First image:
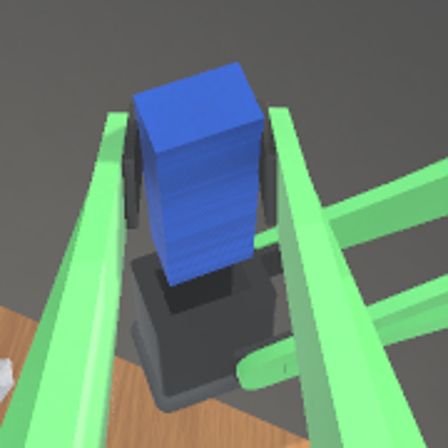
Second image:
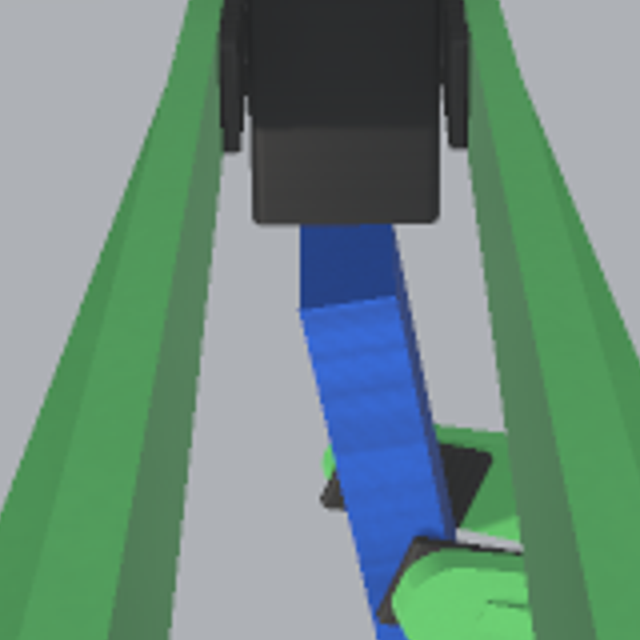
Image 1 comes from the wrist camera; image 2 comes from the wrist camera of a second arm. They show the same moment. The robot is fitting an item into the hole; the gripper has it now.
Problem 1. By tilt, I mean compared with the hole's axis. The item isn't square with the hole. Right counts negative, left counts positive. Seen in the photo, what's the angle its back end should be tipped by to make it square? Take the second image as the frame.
10°
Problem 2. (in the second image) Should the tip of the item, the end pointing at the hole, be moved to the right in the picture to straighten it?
Yes
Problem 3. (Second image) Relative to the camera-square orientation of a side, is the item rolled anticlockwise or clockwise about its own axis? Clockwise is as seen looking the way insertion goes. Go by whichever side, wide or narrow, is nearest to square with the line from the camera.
anticlockwise
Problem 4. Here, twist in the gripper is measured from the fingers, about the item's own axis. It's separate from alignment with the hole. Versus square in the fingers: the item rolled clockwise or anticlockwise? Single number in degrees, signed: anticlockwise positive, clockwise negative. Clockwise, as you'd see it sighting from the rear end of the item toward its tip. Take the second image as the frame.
19
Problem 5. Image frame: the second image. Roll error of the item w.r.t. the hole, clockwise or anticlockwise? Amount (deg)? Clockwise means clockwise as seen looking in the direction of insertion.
0°
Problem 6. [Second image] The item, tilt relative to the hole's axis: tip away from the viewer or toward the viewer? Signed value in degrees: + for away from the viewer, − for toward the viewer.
-3
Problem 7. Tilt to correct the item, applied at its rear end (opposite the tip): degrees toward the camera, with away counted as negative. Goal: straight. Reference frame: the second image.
3°
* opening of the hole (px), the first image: (202, 279)
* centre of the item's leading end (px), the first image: (202, 247)
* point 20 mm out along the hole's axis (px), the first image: (201, 208)
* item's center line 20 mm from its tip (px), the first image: (200, 191)
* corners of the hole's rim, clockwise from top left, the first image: (154, 270), (232, 245), (252, 288), (171, 315)
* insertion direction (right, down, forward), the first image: [0.01, 0.68, 0.73]
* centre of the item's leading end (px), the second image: (346, 256)
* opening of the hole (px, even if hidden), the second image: (345, 164)
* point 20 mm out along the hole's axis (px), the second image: (347, 353)
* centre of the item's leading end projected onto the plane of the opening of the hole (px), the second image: (345, 164)
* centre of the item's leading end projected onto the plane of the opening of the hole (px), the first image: (202, 279)
